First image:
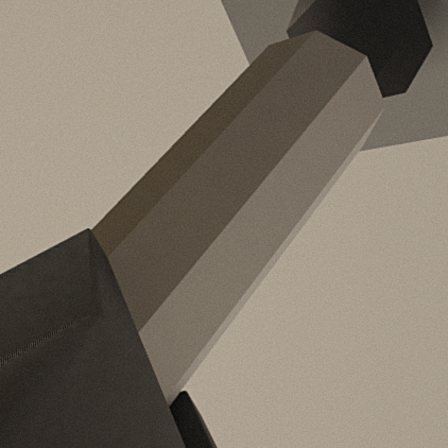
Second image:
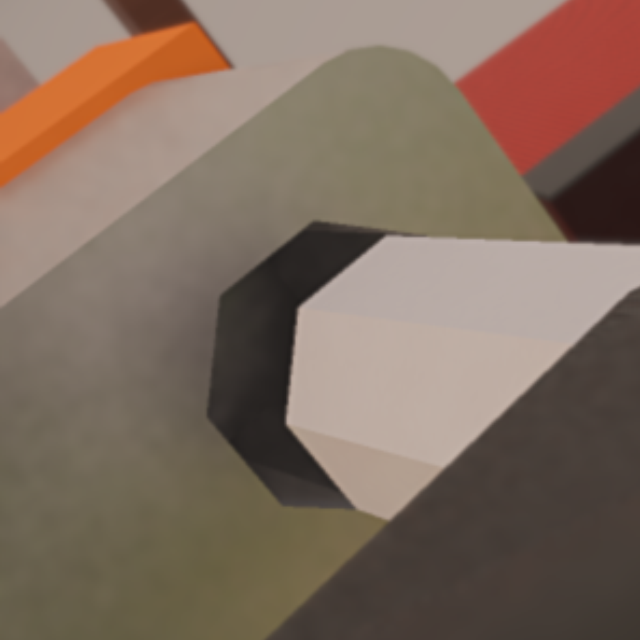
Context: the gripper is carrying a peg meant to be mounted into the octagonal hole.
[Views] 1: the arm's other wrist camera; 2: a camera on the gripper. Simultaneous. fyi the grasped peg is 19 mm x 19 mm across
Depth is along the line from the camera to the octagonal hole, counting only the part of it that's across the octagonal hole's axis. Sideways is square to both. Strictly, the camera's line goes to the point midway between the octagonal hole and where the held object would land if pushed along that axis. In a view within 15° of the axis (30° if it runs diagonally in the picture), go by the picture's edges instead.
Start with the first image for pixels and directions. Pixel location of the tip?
[316, 95]

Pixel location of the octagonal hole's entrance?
[356, 38]

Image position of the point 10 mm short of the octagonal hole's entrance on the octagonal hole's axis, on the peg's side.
[329, 69]

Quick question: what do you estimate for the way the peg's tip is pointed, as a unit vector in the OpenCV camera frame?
[0.58, -0.65, 0.50]

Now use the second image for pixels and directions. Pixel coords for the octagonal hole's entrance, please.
[355, 368]

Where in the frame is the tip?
[425, 376]

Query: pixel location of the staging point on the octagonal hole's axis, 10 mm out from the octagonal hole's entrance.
[404, 377]

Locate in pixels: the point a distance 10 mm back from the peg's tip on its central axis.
[484, 387]

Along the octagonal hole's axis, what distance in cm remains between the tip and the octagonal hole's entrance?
1.64 cm

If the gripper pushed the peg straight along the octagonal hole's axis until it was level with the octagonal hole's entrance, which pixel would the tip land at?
[342, 361]

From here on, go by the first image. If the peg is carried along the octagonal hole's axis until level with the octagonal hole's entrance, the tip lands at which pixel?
[360, 43]

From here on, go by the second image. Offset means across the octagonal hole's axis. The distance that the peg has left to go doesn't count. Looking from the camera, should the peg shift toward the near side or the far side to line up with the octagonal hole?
Far side

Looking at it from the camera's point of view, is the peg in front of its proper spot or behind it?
front
